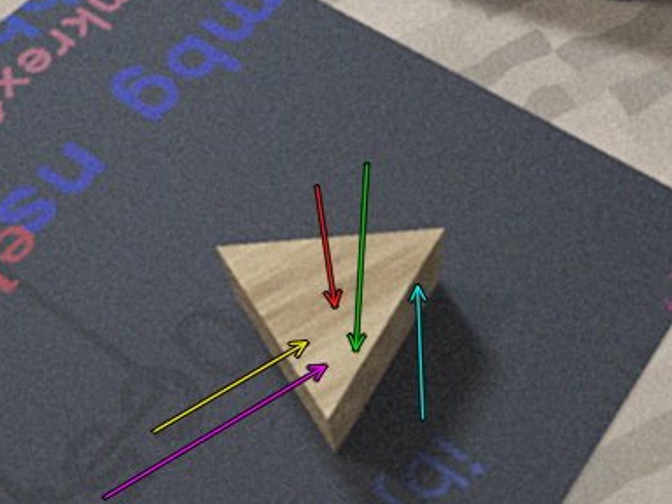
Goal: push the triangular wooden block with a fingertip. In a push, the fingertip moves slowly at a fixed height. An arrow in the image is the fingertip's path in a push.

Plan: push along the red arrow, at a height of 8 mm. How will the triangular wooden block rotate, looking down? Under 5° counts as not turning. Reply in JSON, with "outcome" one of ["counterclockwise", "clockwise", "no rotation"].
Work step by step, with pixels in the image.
The push goes from (317, 186) to (334, 305).
In the image, it goes mostly down.
The center of mass is at (333, 318). Projected to the push's height, it's at (335, 326).
The push's line passes through the center of mass.
Pushing down, through the center of mass, slides it with almost no turn.
Answer: {"outcome": "no rotation"}
